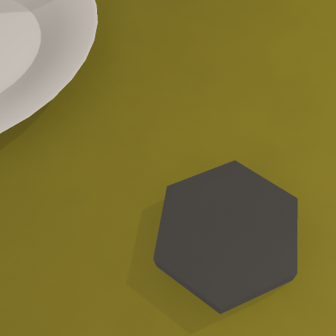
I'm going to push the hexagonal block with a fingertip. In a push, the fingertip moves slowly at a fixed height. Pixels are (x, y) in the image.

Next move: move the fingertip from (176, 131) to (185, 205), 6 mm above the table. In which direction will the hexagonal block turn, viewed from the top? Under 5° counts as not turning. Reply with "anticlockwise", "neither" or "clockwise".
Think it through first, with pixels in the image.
In the image, it goes mostly down.
The center of mass is at (228, 232).
The push's line passes left of the center of mass.
Pushing down, left of the center of mass, turns it counterclockwise.
Answer: anticlockwise
